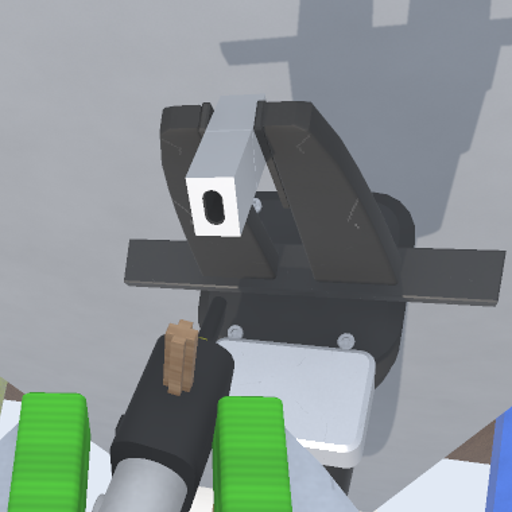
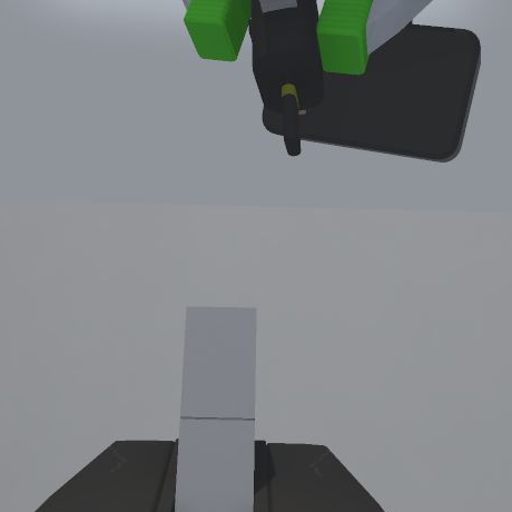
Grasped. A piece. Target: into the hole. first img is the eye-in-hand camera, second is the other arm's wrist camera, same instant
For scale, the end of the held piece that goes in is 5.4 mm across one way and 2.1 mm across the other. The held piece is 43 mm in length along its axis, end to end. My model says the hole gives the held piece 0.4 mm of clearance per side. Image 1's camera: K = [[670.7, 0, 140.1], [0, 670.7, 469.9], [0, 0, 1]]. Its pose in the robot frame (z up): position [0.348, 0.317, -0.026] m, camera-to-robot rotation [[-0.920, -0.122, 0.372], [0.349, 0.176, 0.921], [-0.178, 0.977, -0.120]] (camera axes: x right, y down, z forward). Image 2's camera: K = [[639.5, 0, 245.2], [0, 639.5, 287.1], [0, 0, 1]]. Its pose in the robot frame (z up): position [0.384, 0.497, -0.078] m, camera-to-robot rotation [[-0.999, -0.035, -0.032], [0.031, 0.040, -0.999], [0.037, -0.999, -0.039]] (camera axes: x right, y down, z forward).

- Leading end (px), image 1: (218, 310)
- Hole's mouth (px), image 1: (213, 207)
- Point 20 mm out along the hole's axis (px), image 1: (181, 291)
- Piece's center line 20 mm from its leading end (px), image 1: (172, 427)
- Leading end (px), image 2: (292, 146)
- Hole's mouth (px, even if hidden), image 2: (223, 322)
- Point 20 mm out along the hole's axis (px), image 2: (228, 181)
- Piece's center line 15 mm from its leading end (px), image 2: (288, 66)
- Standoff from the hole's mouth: 0.030 m
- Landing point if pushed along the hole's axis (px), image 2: (293, 338)
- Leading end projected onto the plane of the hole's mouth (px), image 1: (265, 172)
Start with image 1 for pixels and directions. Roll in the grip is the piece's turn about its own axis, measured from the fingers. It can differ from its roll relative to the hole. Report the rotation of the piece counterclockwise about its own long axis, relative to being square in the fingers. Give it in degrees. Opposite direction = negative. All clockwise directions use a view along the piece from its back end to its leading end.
0.0
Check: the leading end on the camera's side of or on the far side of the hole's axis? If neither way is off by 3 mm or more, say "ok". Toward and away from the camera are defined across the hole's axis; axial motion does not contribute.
Camera's side
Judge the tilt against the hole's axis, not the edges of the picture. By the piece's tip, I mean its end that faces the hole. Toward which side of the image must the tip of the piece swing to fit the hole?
Left
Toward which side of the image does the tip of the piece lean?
Right
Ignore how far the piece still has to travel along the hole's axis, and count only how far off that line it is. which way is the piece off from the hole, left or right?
right
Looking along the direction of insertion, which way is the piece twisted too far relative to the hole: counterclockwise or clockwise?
clockwise
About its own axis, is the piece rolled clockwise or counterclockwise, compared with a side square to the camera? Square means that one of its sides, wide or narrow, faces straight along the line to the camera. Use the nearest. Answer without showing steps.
Counterclockwise
